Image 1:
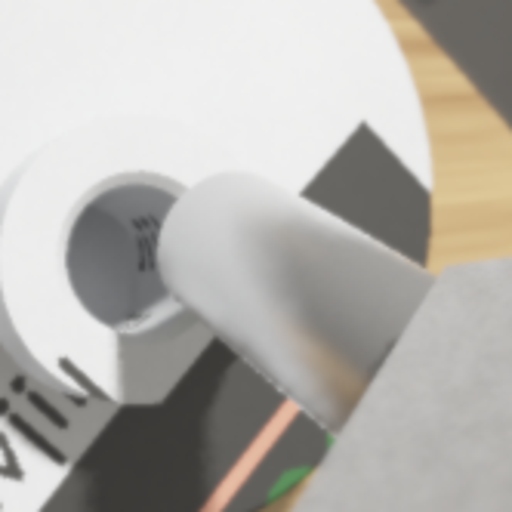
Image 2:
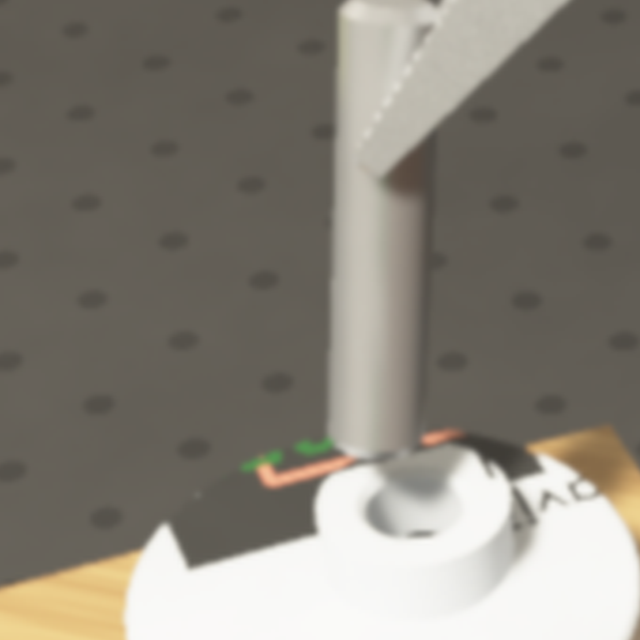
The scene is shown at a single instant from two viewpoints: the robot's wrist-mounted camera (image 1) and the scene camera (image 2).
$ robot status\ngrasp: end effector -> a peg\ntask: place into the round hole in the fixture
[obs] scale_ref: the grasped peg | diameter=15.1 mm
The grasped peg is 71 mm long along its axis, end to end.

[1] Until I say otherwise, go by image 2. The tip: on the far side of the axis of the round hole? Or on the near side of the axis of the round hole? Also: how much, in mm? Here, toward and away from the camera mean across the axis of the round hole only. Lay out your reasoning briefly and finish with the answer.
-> Image 2: tip at (376, 446), round hole at (413, 502)
Image 1: tip at (221, 239), round hole at (140, 258)
Let g be the gap along the axis, d the offset away from image 2's camera, and s the offset to the right in image 2
s ≈ -4.8 mm
In image 2 it looks 9.3 mm out along the axis: 0.76 g + 0.64 d = 9.3
In image 1 it looks -0.4 mm across the axis (down is positive): 0.91 d + 0.4 s = -0.4
Solving: g = 10.8 mm, d = 1.7 mm
So: far side, 1.7 mm
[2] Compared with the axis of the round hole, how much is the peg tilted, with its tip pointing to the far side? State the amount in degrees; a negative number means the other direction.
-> -18
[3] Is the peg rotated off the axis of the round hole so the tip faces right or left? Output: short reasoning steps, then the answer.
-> Tip at (376, 446)
50 mm back along its center line: (386, 136)
If it were straight, that would be at (343, 182)
The difference has a component of 49.0 px right
At about 6.8 px/mm, that's 49.0 / 6.8 = 7.2 mm
Its tail end leans asin(7.2 / 50) = 8° that way, so its tip points left
So: left
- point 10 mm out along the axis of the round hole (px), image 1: (172, 252)
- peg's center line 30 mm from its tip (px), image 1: (366, 343)
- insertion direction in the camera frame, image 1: [-0.55, -0.05, 0.83]
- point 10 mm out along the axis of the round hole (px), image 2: (407, 454)
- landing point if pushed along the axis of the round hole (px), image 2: (382, 499)
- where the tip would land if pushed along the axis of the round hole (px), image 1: (184, 246)
